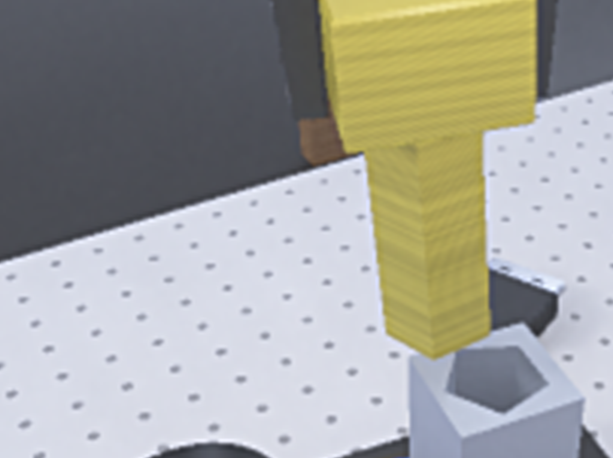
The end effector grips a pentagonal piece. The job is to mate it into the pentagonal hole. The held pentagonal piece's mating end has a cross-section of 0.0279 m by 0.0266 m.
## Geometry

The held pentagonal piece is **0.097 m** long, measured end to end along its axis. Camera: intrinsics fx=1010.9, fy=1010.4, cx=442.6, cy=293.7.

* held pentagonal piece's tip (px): (439, 324)
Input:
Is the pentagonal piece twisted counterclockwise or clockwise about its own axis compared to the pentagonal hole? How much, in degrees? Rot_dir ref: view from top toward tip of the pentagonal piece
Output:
clockwise, 12°
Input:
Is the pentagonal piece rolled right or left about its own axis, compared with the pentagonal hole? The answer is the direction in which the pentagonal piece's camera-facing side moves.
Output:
left
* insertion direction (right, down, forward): [-0.01, 0.80, 0.60]
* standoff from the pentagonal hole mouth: 10.5 mm
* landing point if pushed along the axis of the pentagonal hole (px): (438, 354)
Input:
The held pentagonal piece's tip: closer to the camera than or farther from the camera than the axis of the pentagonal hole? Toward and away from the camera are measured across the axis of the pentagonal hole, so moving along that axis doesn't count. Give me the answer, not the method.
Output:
farther
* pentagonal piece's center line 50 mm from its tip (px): (427, 162)
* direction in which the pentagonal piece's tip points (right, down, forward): [0.05, 0.79, 0.61]
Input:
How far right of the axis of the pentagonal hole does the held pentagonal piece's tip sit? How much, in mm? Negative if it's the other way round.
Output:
-15.3
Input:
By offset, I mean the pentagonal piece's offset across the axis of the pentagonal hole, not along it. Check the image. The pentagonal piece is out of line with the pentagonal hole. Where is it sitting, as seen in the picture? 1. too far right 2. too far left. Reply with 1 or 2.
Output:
2
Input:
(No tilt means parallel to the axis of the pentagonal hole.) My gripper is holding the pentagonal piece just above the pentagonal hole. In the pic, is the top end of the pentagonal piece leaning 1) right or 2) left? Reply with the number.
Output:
2
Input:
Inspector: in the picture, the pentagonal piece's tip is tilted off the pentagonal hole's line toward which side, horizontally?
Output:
Right
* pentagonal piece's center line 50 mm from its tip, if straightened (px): (440, 161)
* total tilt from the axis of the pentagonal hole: 4°
